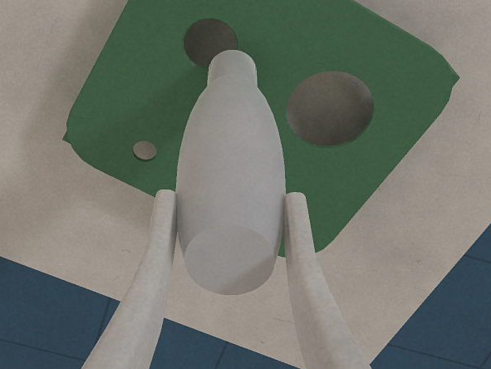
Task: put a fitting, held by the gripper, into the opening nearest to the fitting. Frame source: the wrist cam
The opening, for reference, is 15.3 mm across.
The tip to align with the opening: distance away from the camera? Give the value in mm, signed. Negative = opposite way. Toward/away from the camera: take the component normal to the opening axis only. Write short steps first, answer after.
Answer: Tip at (232, 71), opening at (209, 45)
Gap along the axis ≈ 4.3 mm
Pushed straight in, it lands at (232, 65)
Its miss has a component of 18.8 px away from the camera
Scale that way ≈ 3.23 px/mm
Offset = 18.8 / 3.23 = 5.8 mm
Answer: -5.8

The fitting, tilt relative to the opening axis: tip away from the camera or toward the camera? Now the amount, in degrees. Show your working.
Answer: If it were straight, the fitting would be seen about 24° from end-on
It's seen about 24° from end-on
Its rear end leans 24 - 24 = 0°
Answer: 0°

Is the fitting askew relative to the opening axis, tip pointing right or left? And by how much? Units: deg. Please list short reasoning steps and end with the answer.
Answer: Tip at (232, 71)
50 mm back along its center line: (230, 166)
If it were straight, that would be at (230, 166)
The difference has a component of 0.0 px right
At about 4.76 px/mm, that's 0.0 / 4.76 = 0.0 mm
Its rear end leans asin(0.0 / 50) = 0° that way
Answer: 0°

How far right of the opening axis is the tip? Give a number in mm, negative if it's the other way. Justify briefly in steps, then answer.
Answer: Tip at (232, 71), opening at (209, 45)
Gap along the axis ≈ 4.3 mm
Pushed straight in, it lands at (232, 65)
Its miss has a component of 23.9 px right
Scale that way ≈ 3.48 px/mm
Offset = 23.9 / 3.48 = 6.9 mm
Answer: +6.9
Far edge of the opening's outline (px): (208, 69)
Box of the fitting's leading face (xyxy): [209, 50, 255, 91]
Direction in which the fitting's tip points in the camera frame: [0.04, -0.44, 0.90]
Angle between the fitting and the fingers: 0°
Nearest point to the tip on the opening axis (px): (209, 50)
